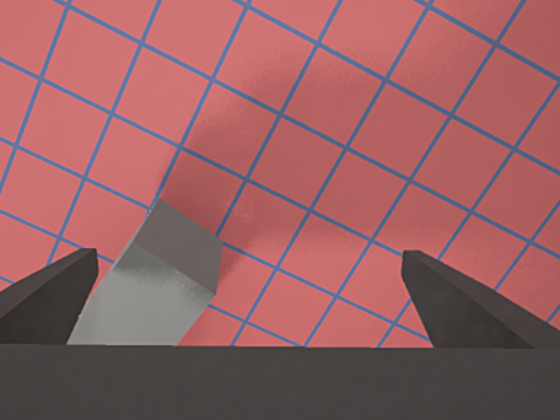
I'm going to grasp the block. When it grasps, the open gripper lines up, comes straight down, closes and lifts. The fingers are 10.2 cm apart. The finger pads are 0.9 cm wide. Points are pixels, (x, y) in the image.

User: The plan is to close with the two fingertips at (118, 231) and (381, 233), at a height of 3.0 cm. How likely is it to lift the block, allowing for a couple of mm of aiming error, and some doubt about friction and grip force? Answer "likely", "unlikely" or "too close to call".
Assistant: unlikely
